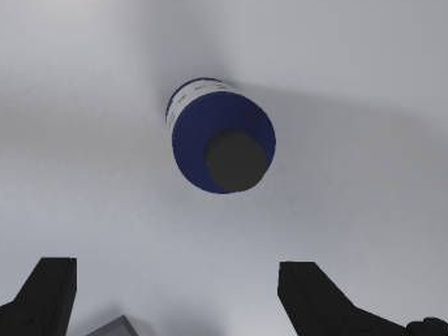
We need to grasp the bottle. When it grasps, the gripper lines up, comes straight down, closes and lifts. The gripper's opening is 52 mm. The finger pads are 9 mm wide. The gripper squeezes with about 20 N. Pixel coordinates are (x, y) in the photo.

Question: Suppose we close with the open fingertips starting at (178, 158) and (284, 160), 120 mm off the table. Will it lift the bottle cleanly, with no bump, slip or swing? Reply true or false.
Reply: true
